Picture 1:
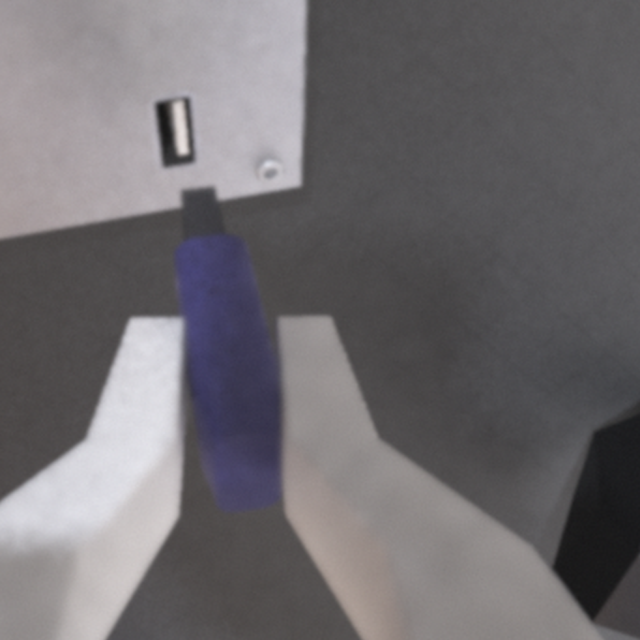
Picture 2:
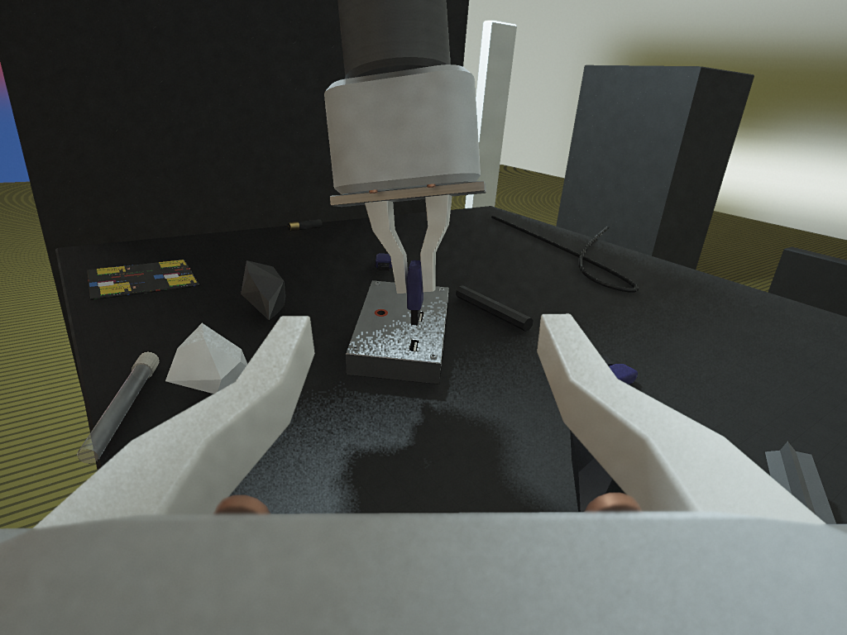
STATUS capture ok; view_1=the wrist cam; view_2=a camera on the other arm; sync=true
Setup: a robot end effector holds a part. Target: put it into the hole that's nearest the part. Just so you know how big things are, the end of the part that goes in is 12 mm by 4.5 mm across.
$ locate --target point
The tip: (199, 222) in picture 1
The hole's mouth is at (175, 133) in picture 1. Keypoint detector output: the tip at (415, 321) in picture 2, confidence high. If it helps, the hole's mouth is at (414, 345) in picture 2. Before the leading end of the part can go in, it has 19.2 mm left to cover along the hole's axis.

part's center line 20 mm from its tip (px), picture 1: (221, 334)
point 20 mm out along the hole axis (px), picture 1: (201, 232)
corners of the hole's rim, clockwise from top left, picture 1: (153, 101), (190, 95), (196, 163), (162, 168)
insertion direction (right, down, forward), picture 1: [-0.20, -0.77, 0.61]
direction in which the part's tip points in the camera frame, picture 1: [-0.14, -0.72, 0.68]
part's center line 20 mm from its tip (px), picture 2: (415, 293)
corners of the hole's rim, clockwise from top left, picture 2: (411, 339), (418, 340), (416, 351), (409, 351)
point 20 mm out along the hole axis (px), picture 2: (415, 320)
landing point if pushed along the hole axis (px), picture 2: (414, 344)
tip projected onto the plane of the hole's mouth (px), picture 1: (175, 127)
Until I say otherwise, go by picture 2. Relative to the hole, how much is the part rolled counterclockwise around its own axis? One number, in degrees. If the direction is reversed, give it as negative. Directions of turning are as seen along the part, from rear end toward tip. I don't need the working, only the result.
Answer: -2
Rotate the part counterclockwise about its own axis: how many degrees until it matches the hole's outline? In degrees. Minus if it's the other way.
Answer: 2
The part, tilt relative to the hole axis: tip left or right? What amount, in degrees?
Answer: 2 degrees right
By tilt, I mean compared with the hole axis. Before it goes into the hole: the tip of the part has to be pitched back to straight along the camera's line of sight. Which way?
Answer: Away from the lens
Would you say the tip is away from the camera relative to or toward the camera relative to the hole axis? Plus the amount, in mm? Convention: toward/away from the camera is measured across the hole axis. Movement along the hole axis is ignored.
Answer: 1.1 mm away
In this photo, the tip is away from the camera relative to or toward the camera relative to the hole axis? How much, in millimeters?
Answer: 1.1 mm away
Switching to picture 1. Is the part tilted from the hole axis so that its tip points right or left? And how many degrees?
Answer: 2 degrees right
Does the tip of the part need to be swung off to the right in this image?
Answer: No.
